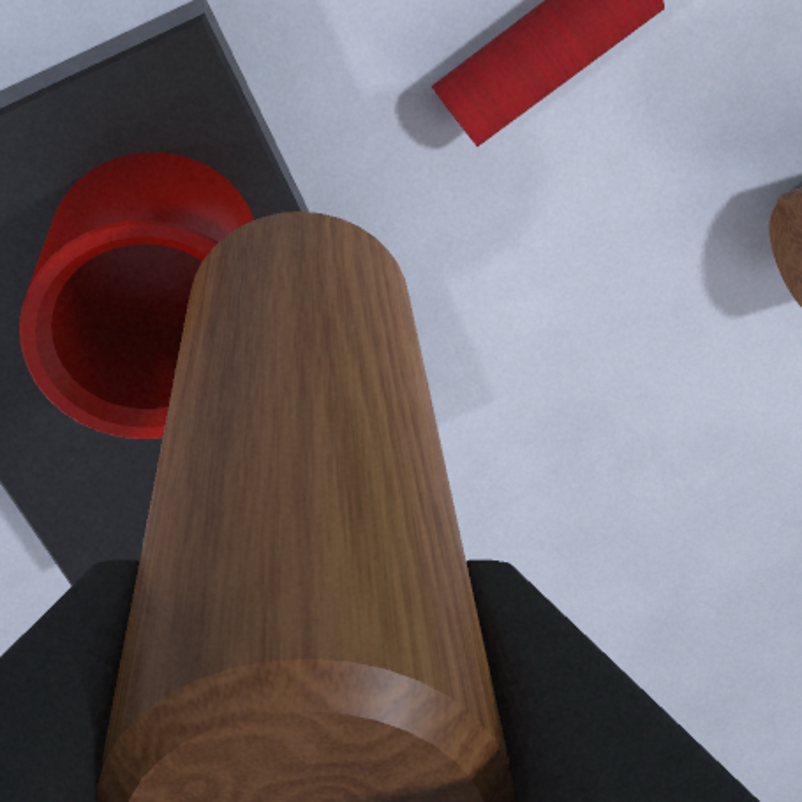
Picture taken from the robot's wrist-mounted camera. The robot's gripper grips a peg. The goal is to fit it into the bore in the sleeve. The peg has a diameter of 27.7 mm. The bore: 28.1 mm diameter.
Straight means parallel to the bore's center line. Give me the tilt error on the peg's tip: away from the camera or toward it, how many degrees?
Toward the camera, 3°
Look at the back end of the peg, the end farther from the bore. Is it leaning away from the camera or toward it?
Away
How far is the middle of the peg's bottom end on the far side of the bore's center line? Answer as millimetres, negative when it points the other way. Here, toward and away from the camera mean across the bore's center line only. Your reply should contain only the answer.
-14.7
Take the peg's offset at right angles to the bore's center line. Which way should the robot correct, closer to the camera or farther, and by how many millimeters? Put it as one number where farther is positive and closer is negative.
+14.7 mm
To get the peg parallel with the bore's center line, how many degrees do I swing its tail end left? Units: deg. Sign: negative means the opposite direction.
-5
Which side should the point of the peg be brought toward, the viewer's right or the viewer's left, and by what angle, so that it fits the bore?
The viewer's left, 5°
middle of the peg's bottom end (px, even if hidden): [299, 303]
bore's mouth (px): [145, 335]
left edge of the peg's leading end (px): [206, 302]
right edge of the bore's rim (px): [239, 331]
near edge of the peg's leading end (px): [299, 219]
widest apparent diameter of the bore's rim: 190 px
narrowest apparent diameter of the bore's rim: 165 px
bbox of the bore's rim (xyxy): [50, 249, 239, 415]
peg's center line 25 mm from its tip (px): [300, 425]
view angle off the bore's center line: 30°
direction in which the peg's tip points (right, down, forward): [0.00, -0.38, 0.92]
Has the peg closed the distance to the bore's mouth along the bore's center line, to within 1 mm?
no
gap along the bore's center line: 19.5 mm
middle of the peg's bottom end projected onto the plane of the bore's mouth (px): [287, 240]
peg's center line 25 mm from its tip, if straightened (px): [321, 416]
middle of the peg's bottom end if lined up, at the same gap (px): [137, 409]
